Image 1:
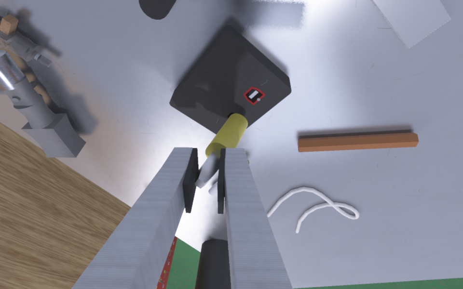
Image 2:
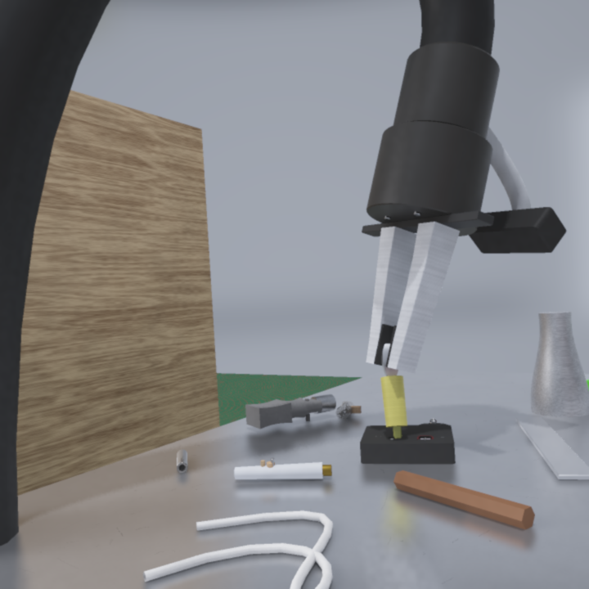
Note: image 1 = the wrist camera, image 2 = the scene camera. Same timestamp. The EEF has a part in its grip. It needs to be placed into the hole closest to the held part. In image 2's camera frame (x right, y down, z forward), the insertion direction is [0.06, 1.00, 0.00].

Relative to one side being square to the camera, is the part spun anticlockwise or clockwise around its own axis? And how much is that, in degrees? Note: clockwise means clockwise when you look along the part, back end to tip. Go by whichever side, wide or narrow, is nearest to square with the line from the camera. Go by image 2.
Unclear from this view: somewhere between 32.0 degrees clockwise and 25.0 degrees anticlockwise. I'd look again from closer, or from another side.

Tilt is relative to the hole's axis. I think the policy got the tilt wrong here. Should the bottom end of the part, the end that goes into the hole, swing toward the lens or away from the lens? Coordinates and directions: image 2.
away

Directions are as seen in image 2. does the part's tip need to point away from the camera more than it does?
yes

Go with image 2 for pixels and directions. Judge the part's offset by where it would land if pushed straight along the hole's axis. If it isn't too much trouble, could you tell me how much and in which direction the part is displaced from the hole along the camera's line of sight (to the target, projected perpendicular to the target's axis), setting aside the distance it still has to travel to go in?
5.8 mm toward the camera

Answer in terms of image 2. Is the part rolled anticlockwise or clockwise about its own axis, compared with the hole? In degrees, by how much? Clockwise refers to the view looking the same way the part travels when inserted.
Can't tell exactly from this view: somewhere between 12.0 degrees clockwise and 19.0 degrees anticlockwise. A closer look or another angle would help.

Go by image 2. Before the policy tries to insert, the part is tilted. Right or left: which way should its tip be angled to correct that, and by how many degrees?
Left, 2.3 degrees

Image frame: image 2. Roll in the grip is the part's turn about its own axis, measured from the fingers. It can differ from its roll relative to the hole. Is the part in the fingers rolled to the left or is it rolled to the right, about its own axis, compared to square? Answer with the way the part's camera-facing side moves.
Left
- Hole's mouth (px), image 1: (231, 115)
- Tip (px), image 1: (241, 117)
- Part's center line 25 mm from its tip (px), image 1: (228, 137)
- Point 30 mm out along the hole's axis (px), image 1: (227, 147)
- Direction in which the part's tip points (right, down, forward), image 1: [0.34, -0.57, 0.75]
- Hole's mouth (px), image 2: (392, 437)
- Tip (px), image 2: (398, 438)
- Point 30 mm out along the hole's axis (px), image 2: (389, 394)
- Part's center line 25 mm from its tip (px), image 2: (394, 401)
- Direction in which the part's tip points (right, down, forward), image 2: [0.05, 0.95, -0.30]
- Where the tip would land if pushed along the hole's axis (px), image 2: (398, 439)
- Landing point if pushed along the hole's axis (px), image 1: (241, 116)

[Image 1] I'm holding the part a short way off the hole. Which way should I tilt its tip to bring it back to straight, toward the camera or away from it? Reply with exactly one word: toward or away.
toward

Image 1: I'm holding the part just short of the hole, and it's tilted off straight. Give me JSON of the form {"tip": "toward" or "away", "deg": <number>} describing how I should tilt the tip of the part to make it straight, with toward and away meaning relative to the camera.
{"tip": "toward", "deg": 7.6}
